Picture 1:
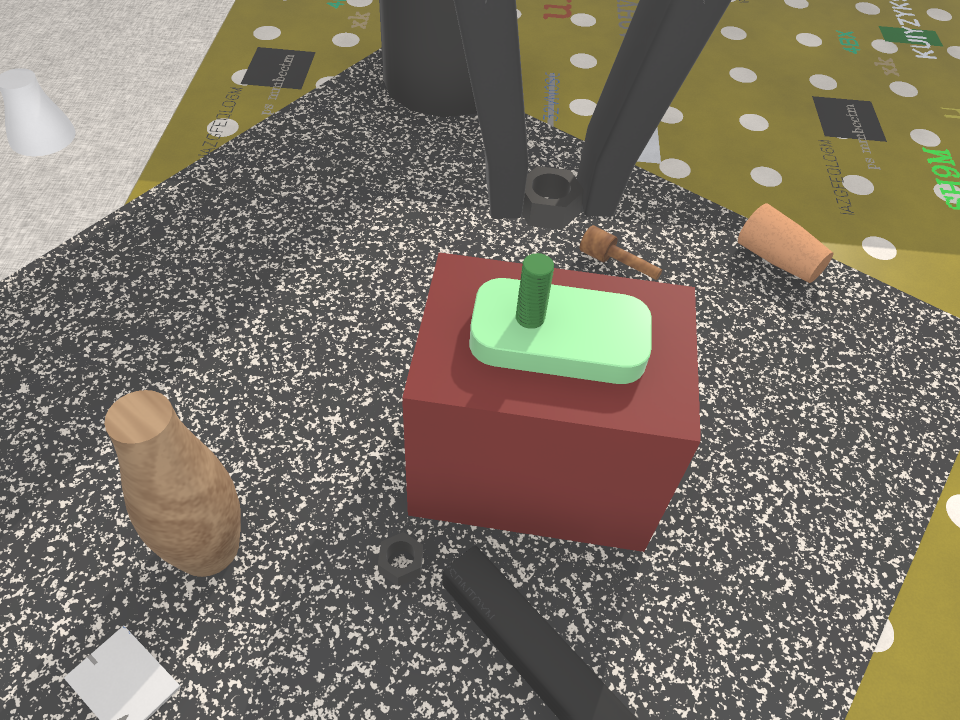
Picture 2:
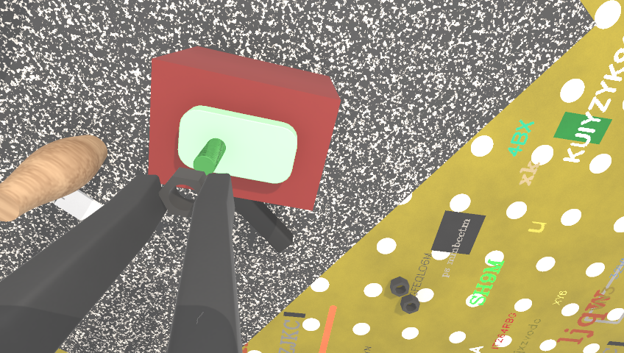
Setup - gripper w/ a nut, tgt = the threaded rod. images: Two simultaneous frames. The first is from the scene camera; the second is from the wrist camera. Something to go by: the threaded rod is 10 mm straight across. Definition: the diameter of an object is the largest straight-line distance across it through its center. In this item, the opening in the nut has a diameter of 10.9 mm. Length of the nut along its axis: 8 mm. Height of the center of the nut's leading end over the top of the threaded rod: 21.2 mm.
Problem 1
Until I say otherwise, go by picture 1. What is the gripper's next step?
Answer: It's lined up and straight, so guide it straight on.
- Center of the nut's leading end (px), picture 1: x=547, y=210
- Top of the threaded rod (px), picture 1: x=538, y=263
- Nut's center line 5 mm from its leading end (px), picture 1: x=549, y=196
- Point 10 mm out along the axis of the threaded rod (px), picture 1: x=542, y=239
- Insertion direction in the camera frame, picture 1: [-0.05, 0.61, 0.79]
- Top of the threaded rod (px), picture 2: x=203, y=166
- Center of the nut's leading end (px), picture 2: x=190, y=187
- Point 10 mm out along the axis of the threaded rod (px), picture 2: x=197, y=175
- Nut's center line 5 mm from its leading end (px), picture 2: x=186, y=193
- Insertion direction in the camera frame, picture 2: [-0.04, -0.42, 0.91]
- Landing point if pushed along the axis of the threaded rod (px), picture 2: x=204, y=166
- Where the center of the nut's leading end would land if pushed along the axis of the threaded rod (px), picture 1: x=539, y=263
